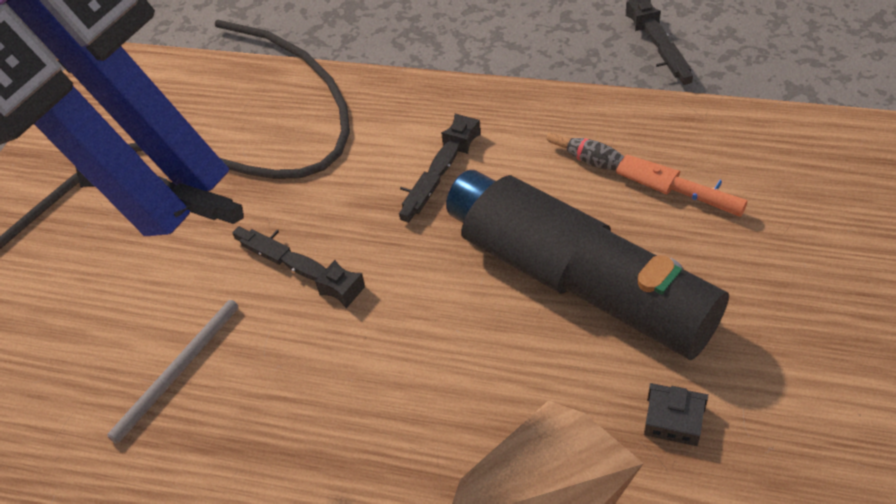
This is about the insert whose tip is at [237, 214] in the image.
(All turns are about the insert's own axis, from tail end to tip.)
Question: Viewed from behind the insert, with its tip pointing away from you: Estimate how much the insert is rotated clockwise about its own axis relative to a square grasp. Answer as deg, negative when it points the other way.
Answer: -21
